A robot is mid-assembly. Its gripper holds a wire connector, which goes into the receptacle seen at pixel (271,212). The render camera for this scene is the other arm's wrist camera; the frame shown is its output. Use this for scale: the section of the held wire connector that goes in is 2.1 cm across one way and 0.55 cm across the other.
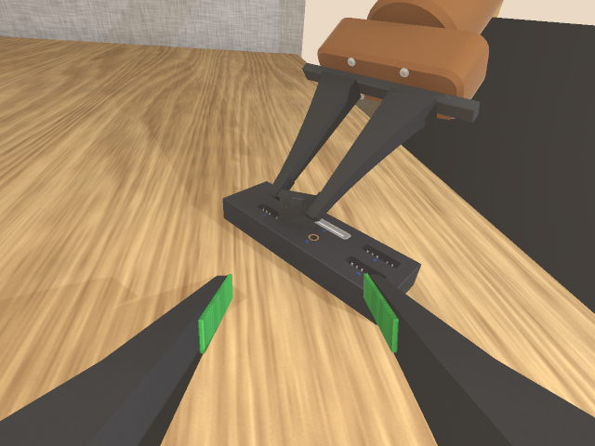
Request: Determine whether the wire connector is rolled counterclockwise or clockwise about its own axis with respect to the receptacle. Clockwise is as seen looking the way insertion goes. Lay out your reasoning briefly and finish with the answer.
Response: Across its bottom, its midline runs from (279, 219) to (314, 225)
Matched to the receptacle, that would run from (283, 214) to (309, 230)
So it's rolled about 30° counterclockwise
Final answer: Counterclockwise
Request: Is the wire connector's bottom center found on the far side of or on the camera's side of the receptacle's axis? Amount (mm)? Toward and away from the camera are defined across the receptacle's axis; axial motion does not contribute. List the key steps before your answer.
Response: Bottom at (296, 222), receptacle at (271, 212)
Gap along the axis ≈ 0.1 mm
Pushed straight in, it lands at (296, 222)
Its miss has a component of 9.1 px towards the camera
Scale that way ≈ 0.93 px/mm
Offset = 9.1 / 0.93 = 9.8 mm
Final answer: Camera's side, 9.8 mm
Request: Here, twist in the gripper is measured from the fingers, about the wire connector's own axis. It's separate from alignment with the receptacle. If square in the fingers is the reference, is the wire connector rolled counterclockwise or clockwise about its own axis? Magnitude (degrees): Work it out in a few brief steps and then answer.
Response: Across its bottom, its midline runs from (279, 219) to (314, 225)
Square in the fingers, that would run from (283, 214) to (309, 230)
So it's rolled about 30° counterclockwise
Final answer: Counterclockwise, 30°
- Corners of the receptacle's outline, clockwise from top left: (256, 206), (263, 203), (287, 217), (280, 221)
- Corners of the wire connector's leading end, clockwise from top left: (280, 216), (314, 223), (313, 228), (277, 221)
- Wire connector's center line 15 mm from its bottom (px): (298, 200)
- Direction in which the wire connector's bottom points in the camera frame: [-0.07, 0.82, 0.57]
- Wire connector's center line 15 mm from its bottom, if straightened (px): (298, 200)
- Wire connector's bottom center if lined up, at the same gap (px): (271, 211)
